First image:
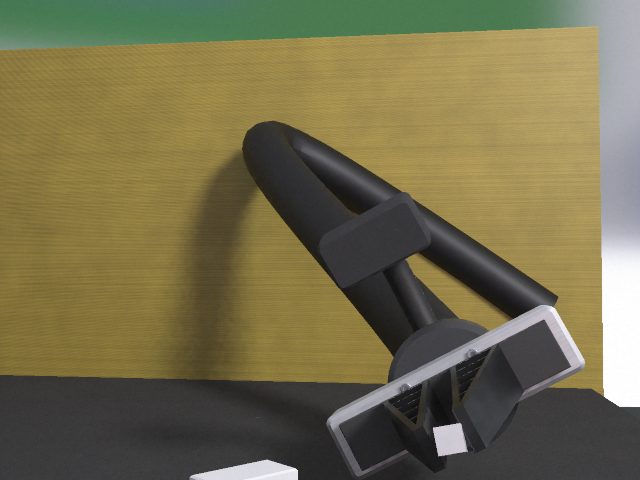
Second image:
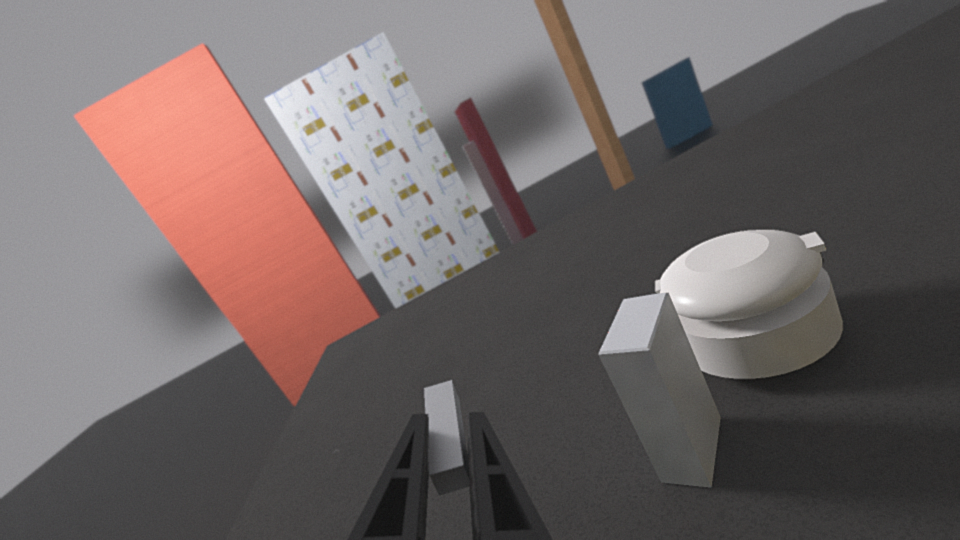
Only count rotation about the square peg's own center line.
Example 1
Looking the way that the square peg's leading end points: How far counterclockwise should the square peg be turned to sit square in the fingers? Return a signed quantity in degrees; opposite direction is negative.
-16
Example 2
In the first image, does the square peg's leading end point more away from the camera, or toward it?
toward
